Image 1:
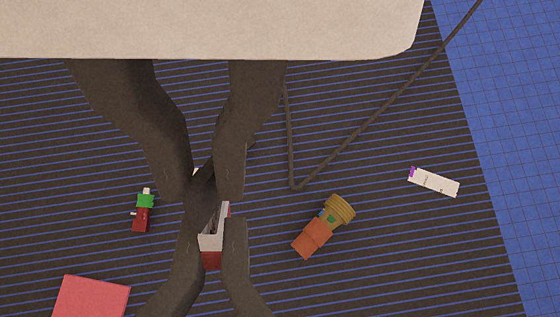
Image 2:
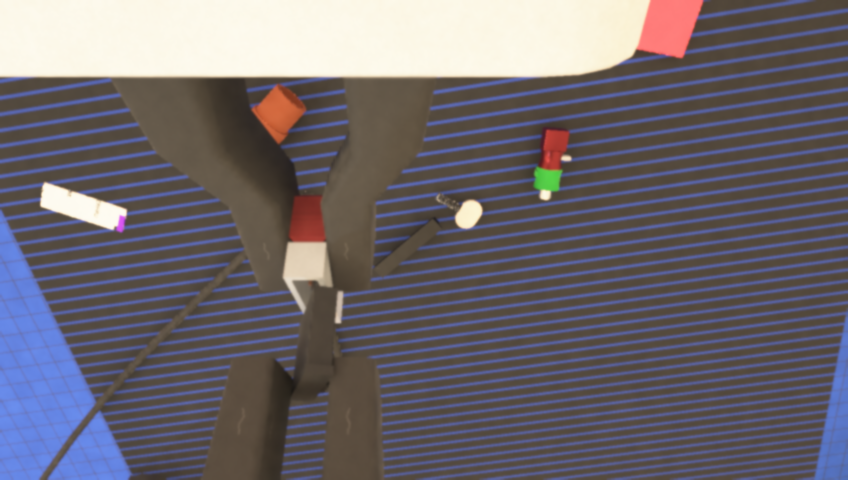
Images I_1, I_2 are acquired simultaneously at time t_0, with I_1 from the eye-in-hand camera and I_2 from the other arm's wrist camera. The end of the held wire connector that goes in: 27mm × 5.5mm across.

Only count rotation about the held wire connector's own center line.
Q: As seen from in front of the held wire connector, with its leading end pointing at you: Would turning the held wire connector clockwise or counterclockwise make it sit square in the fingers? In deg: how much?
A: clockwise, 19°
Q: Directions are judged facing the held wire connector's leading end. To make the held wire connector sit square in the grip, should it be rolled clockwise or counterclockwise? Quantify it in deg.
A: clockwise, 19°
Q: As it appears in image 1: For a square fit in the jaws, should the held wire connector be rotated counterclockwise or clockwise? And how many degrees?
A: counterclockwise, 19°
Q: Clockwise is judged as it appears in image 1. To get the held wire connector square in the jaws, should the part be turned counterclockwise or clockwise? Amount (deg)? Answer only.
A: counterclockwise, 19°
